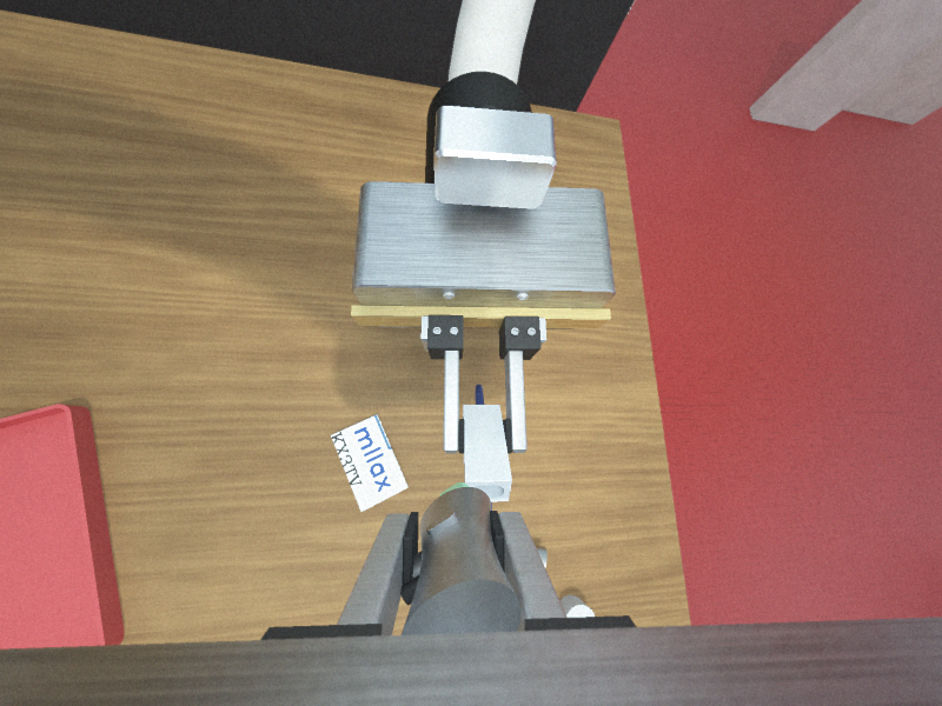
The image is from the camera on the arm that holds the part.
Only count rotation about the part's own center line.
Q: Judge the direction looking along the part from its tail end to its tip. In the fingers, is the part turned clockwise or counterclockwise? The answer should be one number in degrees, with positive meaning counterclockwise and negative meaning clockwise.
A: 31
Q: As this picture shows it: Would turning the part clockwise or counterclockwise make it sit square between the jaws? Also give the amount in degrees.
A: Clockwise, 31°
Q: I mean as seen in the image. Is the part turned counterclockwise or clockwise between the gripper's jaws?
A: Counterclockwise
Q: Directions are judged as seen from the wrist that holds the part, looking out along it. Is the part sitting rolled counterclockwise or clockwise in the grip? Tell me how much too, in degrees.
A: Counterclockwise, 31°
